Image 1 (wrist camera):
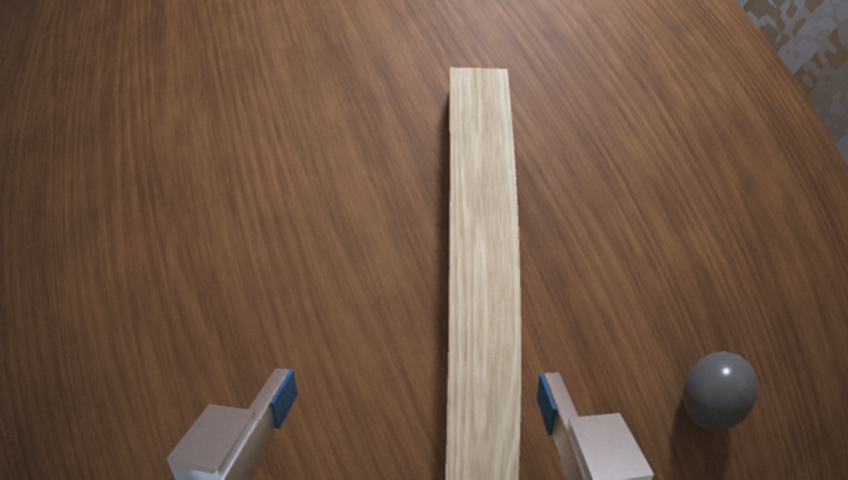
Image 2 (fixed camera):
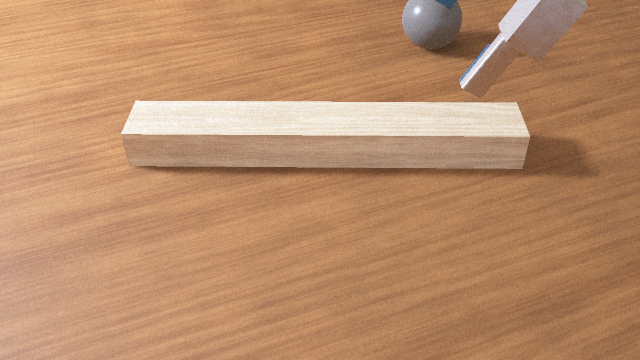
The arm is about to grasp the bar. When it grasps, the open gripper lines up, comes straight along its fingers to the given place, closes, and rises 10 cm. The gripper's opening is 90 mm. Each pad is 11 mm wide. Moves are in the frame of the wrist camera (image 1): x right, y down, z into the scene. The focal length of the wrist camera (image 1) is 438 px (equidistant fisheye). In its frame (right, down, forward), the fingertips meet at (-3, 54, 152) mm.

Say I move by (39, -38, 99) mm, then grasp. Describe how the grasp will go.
It's held firmly, and lifts cleanly.

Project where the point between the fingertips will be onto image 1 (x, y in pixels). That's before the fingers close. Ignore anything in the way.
(485, 266)

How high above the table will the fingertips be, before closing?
10 mm

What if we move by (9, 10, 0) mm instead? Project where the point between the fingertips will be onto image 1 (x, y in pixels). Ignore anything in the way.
(440, 413)

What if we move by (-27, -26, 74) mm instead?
(365, 293)
